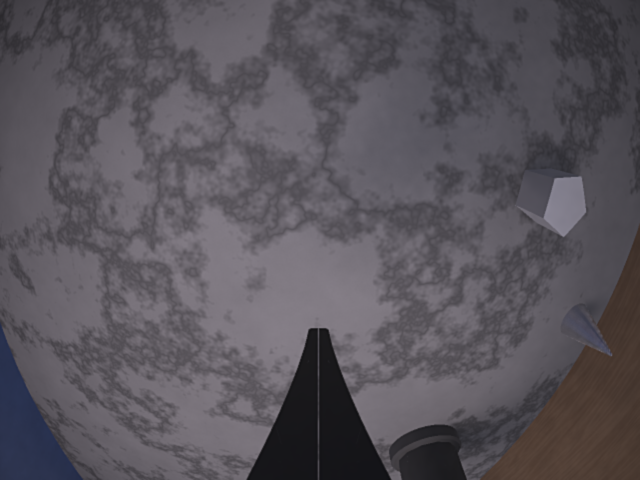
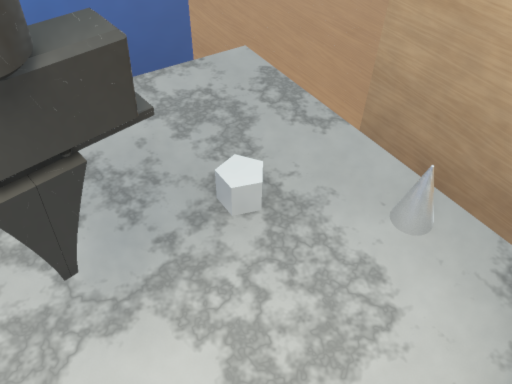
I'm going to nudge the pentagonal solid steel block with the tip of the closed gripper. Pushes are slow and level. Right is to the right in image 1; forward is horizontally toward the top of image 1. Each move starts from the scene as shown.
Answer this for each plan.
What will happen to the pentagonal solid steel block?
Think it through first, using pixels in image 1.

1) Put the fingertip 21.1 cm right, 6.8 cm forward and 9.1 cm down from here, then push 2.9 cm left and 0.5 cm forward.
Center of mass: (551, 198)
Path: (571, 176) to (548, 166)
Looking along the push, its line passes 2.4 cm right of the center of mass.
Pushing on the right turns it counterclockwise.
Answer: It slides, and turns counterclockwise by about 40° (seen from above).

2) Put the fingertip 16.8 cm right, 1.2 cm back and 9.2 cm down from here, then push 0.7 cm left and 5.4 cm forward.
Center of mass: (551, 198)
Path: (517, 264) to (522, 201)
Looking along the push, its line passes 2.2 cm left of the center of mass.
Pushing on the left turns it clockwise.
Answer: It slides, and turns clockwise by about 25° (seen from above).

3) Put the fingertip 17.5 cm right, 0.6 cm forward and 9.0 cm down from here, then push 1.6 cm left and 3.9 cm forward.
Center of mass: (551, 198)
Path: (530, 245) to (523, 198)
Looking along the push, its line passes 2.2 cm left of the center of mass.
Pushing on the left turns it clockwise.
Answer: It slides, and turns clockwise by about 30° (seen from above).

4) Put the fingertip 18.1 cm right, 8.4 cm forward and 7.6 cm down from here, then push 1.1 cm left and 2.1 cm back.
Center of mass: (551, 198)
Path: (560, 154) to (547, 179)
Looking along the push, its line passes 1.8 cm right of the center of mass.
Pushing on the right turns it counterclockwise.
Answer: It slides, and turns counterclockwise by about 15° (seen from above).

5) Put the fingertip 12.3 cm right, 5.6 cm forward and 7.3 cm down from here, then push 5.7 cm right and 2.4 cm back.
Center of mass: (551, 198)
Path: (499, 186) to (552, 222)
Looking along the push, its line passes 1.6 cm right of the center of mass.
Pushing on the right turns it counterclockwise.
Answer: It slides, and turns counterclockwise by about 45° (seen from above).

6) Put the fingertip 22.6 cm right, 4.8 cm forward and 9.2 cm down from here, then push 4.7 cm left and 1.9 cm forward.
Center of mass: (551, 198)
Path: (577, 199) to (543, 173)
Looking along the push, its line passes 1.6 cm right of the center of mass.
Pushing on the right turns it counterclockwise.
Answer: It slides, and turns counterclockwise by about 30° (seen from above).
